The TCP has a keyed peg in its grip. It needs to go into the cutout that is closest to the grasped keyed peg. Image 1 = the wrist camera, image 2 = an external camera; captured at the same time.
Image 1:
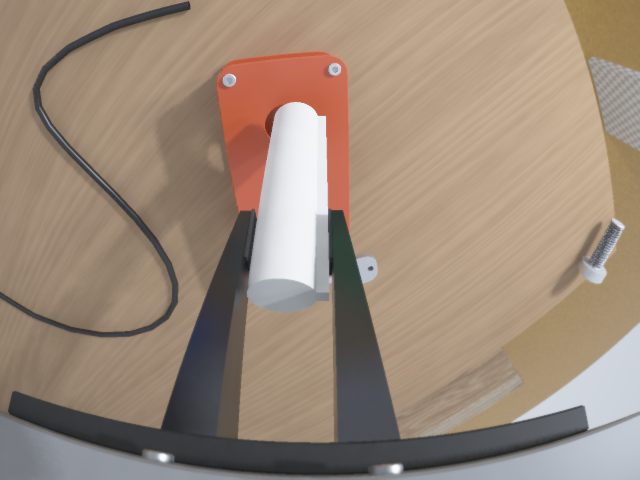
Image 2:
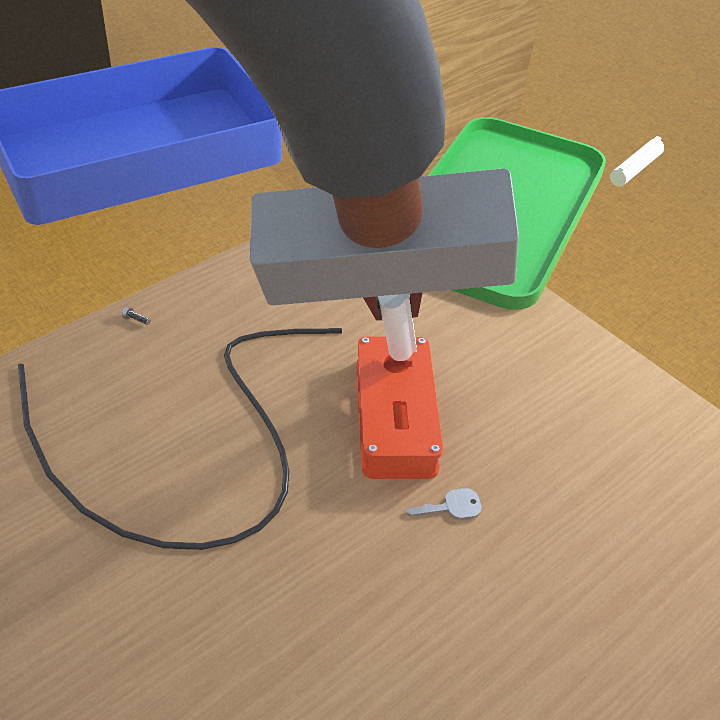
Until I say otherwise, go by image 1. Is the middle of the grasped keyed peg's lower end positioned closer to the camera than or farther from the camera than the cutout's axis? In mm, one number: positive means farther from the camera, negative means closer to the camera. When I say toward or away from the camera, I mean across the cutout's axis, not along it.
-3.2
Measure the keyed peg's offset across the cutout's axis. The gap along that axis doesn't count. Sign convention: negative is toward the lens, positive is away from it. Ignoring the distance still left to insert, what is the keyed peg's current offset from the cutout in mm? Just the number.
-3.2
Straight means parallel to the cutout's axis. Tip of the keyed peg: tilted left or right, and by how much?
Right by 14°
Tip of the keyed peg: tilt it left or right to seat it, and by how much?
Left by 14°
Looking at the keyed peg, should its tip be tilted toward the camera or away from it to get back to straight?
away
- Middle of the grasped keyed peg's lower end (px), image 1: (296, 121)
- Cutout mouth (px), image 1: (286, 125)
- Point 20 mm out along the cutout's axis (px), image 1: (291, 141)
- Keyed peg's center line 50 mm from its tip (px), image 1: (287, 221)
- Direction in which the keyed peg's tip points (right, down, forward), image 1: [0.00, -0.79, 0.61]
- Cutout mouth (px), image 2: (395, 363)
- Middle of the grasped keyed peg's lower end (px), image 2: (400, 350)
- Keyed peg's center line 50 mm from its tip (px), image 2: (394, 315)
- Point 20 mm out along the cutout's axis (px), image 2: (398, 343)
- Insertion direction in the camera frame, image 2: [-0.05, 0.69, 0.72]
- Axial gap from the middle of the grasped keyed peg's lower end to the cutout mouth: 8.8 mm
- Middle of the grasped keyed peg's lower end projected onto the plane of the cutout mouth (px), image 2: (399, 359)
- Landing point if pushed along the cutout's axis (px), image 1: (293, 115)
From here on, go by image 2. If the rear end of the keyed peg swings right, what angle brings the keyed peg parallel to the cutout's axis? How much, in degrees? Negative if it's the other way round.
8
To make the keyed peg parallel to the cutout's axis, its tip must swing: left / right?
Left
